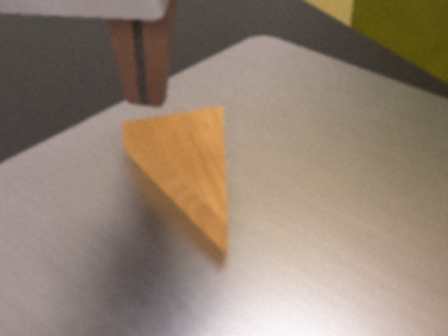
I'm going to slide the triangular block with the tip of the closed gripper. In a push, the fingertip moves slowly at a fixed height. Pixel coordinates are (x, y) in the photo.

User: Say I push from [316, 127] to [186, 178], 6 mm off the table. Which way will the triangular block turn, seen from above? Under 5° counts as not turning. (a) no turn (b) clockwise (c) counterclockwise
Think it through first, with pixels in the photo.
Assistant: In the photo, it goes mostly left.
The center of mass is at [188, 160].
The push's line passes below the center of mass.
Pushing left, below the center of mass, turns it clockwise.
Answer: b
